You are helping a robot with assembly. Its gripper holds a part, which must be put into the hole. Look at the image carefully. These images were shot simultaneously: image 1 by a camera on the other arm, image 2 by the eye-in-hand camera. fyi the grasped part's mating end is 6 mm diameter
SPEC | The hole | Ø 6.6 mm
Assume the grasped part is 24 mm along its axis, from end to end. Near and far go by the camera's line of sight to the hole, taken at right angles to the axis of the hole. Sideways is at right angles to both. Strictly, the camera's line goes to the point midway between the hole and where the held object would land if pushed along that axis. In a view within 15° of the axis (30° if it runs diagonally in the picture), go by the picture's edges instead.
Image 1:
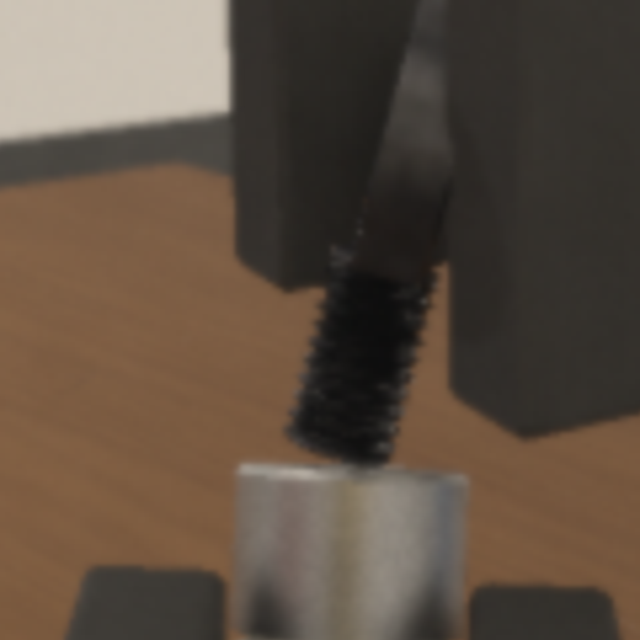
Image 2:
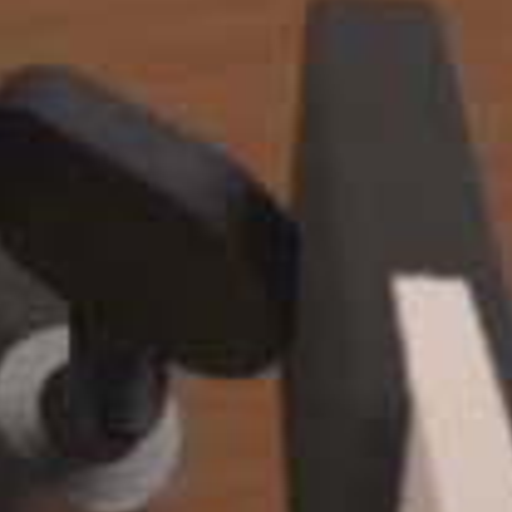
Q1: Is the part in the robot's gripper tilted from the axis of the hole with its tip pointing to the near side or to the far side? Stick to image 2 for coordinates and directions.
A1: far side
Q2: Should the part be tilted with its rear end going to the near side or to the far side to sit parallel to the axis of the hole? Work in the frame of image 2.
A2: far side
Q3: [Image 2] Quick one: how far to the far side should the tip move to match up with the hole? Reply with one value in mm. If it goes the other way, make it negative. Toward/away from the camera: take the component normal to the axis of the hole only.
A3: -0.7
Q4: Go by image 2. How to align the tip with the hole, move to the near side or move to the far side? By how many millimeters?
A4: near side, 0.7 mm
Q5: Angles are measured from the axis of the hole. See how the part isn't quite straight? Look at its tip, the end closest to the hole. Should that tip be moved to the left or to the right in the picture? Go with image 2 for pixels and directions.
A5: Left
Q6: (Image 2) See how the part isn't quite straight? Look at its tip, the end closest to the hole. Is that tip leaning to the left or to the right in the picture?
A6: Right
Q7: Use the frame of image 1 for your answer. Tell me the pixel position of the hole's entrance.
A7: (353, 468)
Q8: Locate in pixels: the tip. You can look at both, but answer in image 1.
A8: (337, 448)
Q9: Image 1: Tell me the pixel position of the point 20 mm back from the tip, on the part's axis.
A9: (437, 73)
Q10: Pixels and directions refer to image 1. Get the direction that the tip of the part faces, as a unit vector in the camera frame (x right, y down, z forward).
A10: [-0.25, 0.96, 0.08]
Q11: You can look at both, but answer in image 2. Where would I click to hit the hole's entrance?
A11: (91, 410)
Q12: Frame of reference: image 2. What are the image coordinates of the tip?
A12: (117, 401)
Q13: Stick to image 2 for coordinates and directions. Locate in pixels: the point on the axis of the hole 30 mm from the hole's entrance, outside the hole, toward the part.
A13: (283, 63)
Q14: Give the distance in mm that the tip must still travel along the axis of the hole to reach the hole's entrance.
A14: 1.0 mm
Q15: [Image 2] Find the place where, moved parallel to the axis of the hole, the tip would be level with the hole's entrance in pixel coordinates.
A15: (111, 411)
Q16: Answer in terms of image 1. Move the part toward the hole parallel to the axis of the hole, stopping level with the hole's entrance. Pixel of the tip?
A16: (336, 467)
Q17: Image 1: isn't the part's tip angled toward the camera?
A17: no
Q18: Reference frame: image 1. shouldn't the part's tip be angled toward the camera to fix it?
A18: yes
